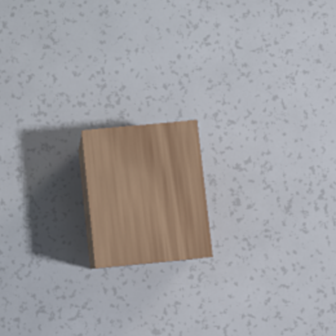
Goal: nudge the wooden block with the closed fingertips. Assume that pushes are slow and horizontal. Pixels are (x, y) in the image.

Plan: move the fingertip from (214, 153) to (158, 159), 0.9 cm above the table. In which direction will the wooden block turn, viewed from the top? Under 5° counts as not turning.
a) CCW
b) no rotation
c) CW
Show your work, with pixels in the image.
In the image, it goes mostly left.
The center of mass is at (140, 199). Projected to the push's height, it's at (136, 202).
The push's line passes above the center of mass.
Pushing left, above the center of mass, turns it counterclockwise.
Answer: a
